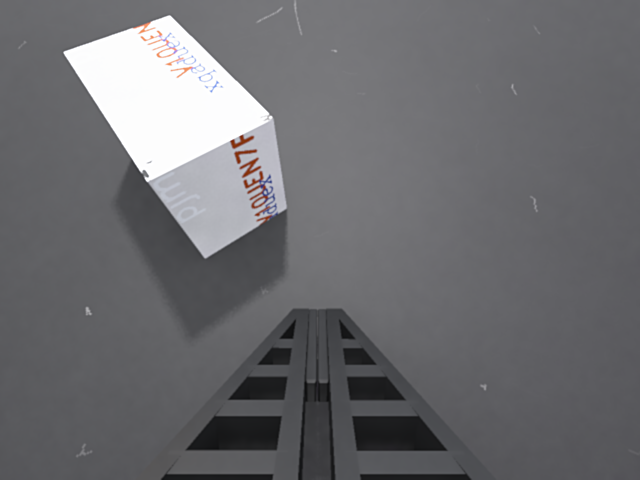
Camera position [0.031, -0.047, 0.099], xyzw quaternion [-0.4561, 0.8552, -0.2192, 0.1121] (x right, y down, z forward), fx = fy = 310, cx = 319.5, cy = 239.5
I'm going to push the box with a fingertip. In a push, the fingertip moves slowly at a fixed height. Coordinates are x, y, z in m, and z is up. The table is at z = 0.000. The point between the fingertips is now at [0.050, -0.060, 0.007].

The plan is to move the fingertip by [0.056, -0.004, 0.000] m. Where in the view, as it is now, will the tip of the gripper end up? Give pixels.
[244, 185]

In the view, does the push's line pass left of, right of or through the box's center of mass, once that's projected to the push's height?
Right of it

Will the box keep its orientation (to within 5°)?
No.

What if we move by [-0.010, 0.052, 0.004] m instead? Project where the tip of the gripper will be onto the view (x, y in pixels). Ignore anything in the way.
[152, 473]

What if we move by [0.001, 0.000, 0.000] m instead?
[315, 314]

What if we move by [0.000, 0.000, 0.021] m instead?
[317, 293]
